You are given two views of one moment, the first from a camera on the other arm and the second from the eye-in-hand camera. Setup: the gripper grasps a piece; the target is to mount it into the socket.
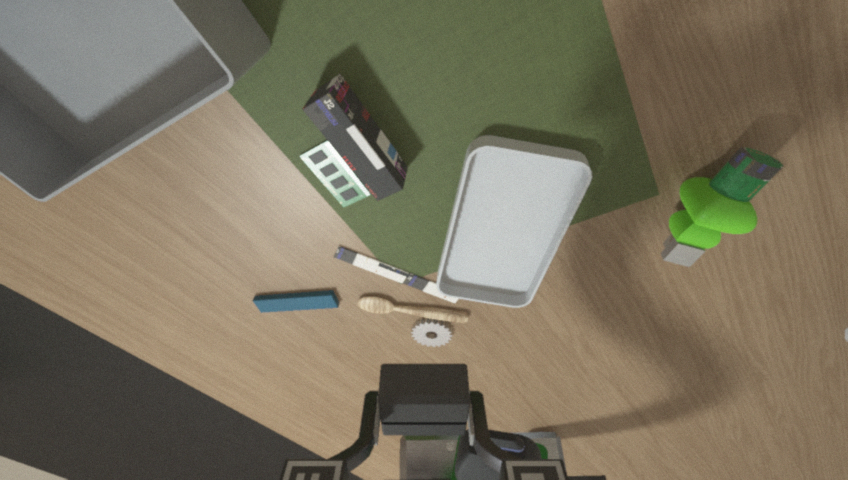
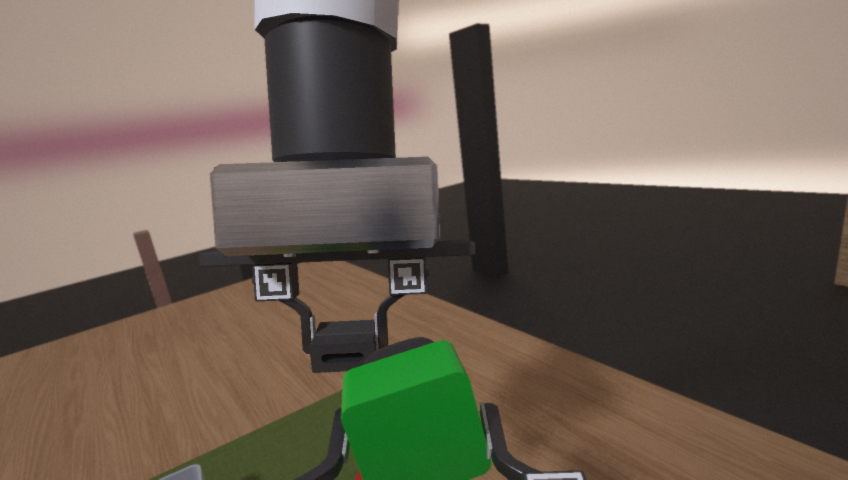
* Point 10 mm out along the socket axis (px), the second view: [339, 370]
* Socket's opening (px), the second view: [342, 357]
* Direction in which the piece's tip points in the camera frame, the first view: [-0.13, -0.76, -0.64]
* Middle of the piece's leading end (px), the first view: [496, 434]
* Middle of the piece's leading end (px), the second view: [398, 345]

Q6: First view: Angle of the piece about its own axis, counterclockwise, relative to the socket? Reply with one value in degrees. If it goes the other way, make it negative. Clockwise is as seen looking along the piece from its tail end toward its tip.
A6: 13
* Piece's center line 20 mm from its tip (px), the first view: [497, 459]
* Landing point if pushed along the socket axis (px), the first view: [497, 432]
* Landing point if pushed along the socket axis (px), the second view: [398, 343]
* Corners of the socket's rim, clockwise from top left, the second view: [321, 354], [363, 352], [364, 361], [322, 363]
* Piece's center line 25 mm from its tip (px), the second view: [405, 375]

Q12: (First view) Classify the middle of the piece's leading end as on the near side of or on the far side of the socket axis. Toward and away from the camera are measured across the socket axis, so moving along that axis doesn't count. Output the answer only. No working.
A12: Near side
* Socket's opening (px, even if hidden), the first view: [423, 415]
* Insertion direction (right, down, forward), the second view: [-0.04, -0.28, 0.96]

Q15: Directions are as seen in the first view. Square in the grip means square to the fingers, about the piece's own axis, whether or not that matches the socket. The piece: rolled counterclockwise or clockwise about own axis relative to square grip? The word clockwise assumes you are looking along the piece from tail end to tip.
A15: Counterclockwise

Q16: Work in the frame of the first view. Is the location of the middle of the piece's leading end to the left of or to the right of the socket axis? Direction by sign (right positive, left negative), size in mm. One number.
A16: 25.8

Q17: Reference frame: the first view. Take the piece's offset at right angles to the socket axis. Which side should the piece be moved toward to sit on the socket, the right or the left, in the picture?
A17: left

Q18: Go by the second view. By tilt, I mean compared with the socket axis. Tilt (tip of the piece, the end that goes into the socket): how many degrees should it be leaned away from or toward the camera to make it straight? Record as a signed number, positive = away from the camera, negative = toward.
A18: -4°

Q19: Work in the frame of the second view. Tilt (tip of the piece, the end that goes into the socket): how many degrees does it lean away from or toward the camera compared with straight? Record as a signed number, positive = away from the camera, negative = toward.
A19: 4°
